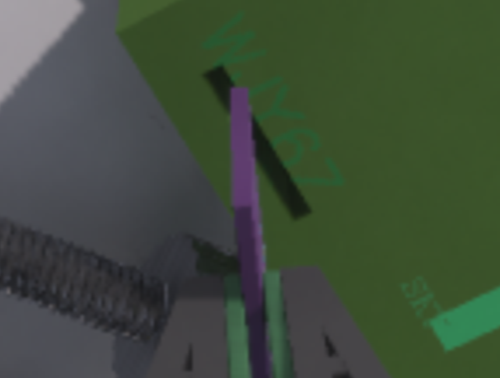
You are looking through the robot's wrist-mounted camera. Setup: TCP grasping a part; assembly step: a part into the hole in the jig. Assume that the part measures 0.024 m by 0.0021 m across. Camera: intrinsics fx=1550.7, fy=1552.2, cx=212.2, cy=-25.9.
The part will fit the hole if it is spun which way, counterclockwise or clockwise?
counterclockwise
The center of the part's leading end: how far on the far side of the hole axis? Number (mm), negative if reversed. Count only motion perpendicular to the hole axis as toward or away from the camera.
-0.5
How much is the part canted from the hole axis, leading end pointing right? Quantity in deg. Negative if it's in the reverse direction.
+0.6
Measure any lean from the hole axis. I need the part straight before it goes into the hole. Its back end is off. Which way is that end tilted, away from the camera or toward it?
Toward the camera.
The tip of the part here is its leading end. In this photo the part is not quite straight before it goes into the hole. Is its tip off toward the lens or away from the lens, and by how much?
Away from the lens, 2.4°
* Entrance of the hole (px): x=258, y=144
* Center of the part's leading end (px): x=247, y=174
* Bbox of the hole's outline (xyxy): [201, 63, 312, 222]
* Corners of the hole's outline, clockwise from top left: x=201, y=74, x=221, y=63, x=312, y=212, x=292, y=222
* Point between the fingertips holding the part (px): x=252, y=290
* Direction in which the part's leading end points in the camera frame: [0.00, -0.32, 0.95]
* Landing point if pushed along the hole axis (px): x=245, y=142
